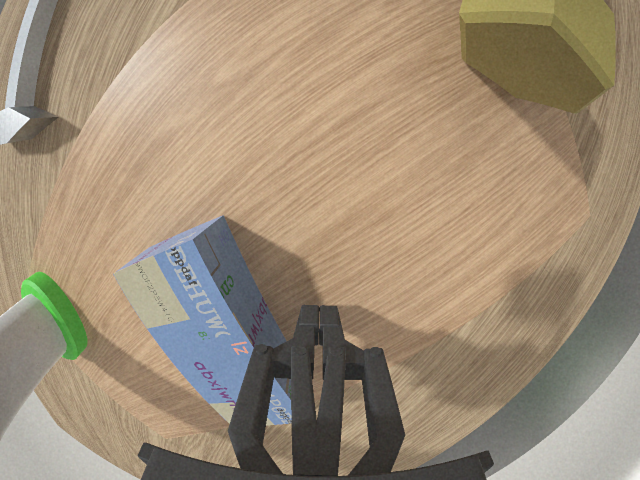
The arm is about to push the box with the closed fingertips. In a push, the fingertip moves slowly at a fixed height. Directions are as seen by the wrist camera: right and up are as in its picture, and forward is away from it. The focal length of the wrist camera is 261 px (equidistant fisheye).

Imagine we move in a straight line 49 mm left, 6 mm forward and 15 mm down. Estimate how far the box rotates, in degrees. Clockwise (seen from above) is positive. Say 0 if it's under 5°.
0

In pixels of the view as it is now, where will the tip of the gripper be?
(231, 335)

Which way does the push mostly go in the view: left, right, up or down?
left

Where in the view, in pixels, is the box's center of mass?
(223, 342)

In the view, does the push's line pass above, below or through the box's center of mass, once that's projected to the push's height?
Through it

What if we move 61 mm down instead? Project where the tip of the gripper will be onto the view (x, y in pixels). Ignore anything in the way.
(319, 412)

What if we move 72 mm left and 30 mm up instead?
(184, 254)
